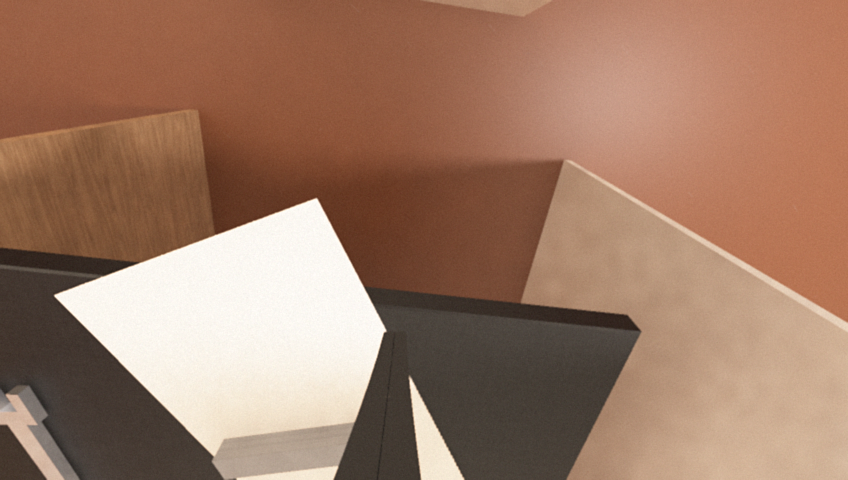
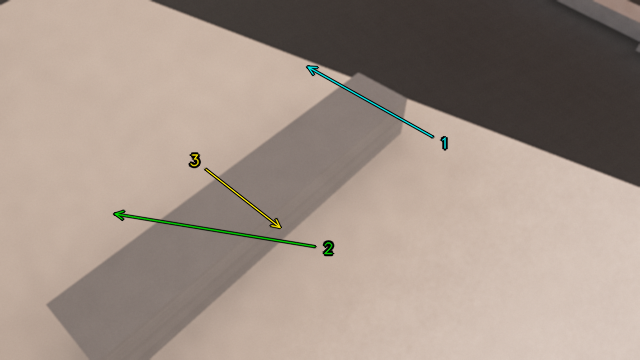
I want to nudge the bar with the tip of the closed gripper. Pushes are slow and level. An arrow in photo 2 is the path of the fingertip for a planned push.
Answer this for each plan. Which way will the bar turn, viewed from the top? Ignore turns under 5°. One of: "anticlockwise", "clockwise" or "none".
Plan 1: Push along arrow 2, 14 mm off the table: clockwise
